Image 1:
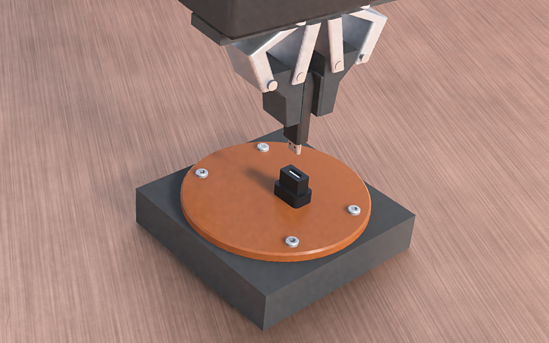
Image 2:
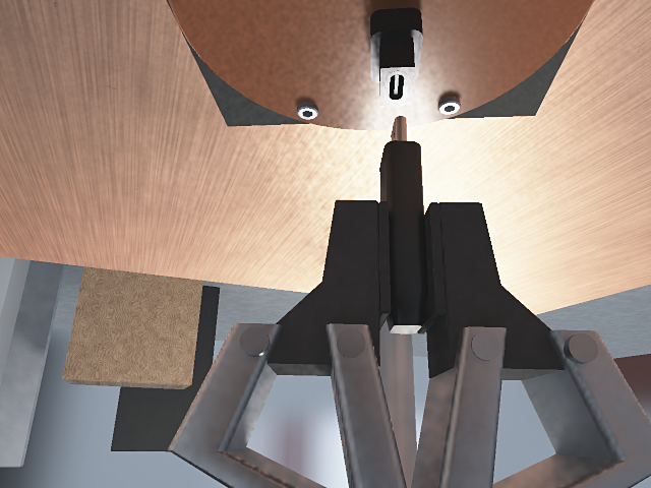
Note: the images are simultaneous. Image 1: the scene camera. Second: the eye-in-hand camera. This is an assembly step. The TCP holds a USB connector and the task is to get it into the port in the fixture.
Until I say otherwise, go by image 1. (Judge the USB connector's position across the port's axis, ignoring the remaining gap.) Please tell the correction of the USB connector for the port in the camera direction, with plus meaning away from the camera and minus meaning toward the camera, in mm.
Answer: -1.4 mm
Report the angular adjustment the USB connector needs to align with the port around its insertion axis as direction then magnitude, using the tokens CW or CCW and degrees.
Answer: CCW 5
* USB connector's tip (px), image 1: (293, 150)
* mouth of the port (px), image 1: (294, 172)
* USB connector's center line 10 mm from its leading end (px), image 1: (295, 132)
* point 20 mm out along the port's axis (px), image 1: (298, 137)
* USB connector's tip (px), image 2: (398, 126)
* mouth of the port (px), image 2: (396, 87)
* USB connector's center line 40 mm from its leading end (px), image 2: (404, 311)
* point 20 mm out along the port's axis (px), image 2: (399, 166)
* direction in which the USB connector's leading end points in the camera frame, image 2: [0.02, -0.94, 0.34]
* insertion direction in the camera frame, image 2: [0.02, -0.94, 0.34]
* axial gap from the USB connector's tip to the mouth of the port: 11.6 mm
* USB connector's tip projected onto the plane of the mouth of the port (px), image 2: (396, 81)
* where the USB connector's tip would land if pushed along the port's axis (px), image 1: (291, 171)
